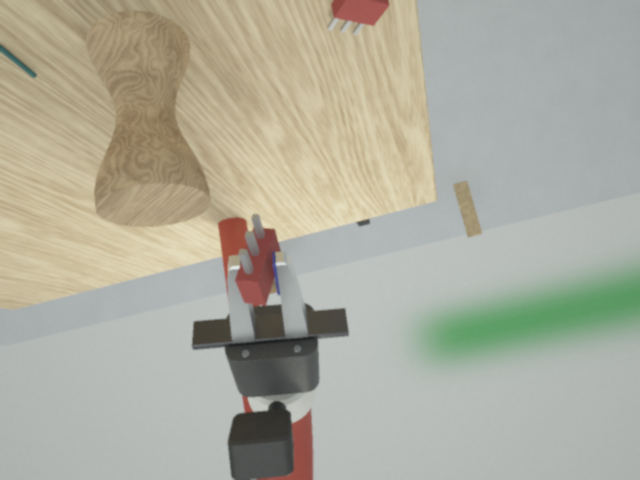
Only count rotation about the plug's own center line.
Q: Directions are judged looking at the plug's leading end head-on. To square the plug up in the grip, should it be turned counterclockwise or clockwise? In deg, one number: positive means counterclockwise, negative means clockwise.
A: 17
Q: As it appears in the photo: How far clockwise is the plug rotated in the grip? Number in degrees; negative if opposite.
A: 17
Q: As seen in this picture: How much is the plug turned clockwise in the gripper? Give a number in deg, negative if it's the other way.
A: 17
